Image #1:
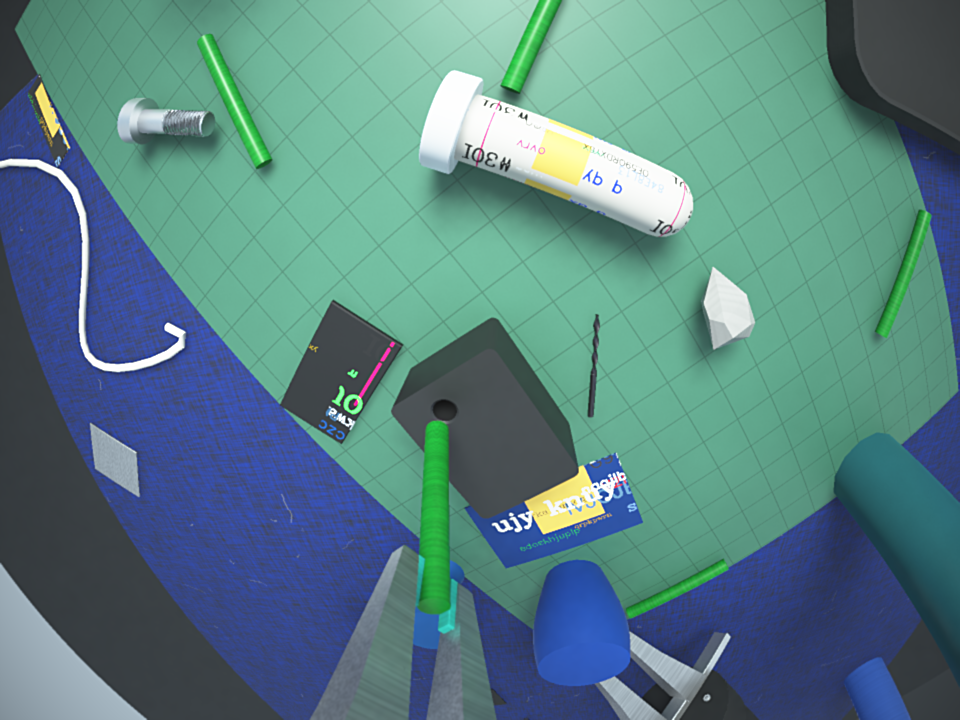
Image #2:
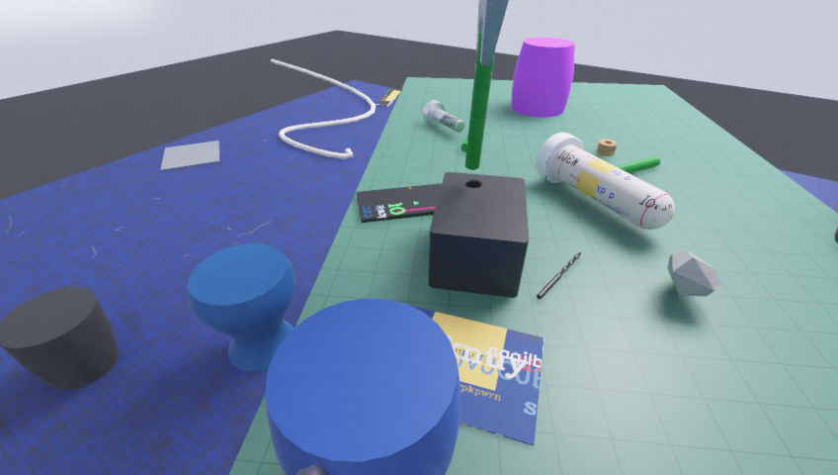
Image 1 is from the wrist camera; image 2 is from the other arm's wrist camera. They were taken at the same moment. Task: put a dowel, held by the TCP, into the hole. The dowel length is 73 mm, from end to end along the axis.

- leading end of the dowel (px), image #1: (437, 429)
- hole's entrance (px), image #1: (444, 411)
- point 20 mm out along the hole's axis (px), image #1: (437, 439)
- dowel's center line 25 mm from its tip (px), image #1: (435, 477)
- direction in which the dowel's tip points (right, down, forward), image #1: [-0.06, -0.49, 0.87]
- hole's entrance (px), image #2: (473, 183)
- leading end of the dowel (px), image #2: (472, 165)
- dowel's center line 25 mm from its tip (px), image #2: (476, 127)
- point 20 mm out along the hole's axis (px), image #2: (476, 152)
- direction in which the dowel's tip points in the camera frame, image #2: [-0.01, 0.70, 0.71]
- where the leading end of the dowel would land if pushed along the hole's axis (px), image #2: (470, 183)
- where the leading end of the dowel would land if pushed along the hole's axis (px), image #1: (441, 414)

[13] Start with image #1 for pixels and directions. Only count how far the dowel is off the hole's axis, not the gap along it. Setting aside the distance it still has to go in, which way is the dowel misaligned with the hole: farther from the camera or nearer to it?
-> Farther

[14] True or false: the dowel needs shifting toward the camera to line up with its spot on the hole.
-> True

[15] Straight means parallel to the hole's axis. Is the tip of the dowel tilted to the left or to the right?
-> The tip is tilted to the left.

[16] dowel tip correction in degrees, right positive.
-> 8

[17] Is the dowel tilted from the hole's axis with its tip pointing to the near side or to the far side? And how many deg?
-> near side, 5 degrees

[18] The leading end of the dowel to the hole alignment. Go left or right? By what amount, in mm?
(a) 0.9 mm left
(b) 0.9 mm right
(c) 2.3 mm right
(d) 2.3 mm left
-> b

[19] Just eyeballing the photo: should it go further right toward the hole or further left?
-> It should go further right.

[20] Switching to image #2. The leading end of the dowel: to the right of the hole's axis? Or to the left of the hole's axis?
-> left

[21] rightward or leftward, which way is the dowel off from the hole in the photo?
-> leftward
